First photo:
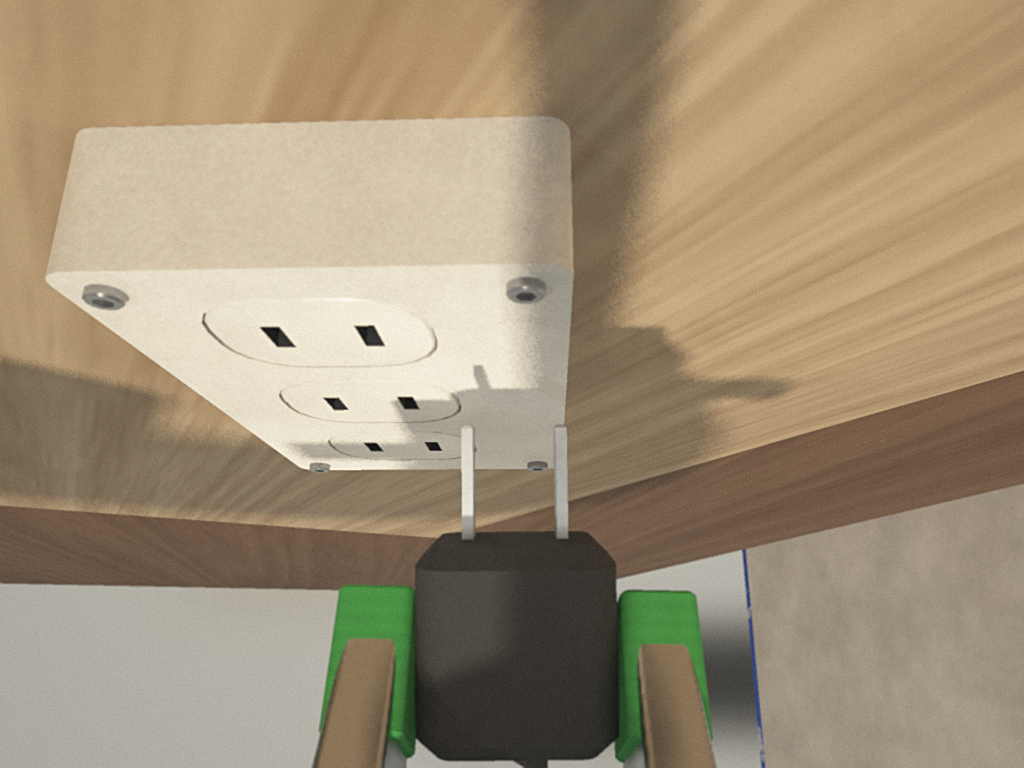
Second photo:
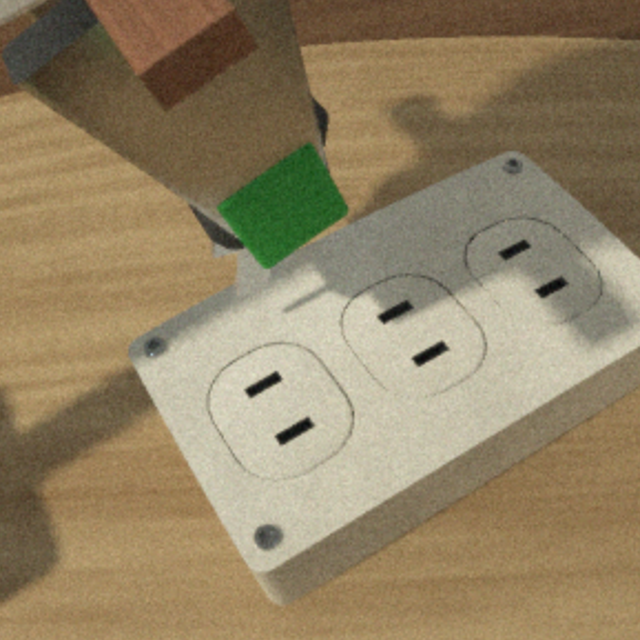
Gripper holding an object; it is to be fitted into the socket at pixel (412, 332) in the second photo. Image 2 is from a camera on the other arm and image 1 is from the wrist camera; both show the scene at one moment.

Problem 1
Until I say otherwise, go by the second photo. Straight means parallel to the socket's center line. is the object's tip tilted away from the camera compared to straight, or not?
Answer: no

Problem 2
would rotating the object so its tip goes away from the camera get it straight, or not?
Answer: yes

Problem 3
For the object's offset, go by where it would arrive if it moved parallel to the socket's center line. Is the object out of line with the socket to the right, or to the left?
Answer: left

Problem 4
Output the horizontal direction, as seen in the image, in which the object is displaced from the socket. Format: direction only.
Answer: left

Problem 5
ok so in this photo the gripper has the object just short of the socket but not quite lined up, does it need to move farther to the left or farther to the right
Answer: farther to the right

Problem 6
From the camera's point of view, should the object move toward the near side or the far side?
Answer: Toward the near side.

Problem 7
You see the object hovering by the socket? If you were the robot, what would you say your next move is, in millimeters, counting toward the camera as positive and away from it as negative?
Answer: +15.1 mm

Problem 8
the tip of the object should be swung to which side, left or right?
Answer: right

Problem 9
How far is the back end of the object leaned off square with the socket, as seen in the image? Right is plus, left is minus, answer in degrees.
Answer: 14°

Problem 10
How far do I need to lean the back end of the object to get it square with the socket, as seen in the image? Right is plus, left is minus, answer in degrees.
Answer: -14°
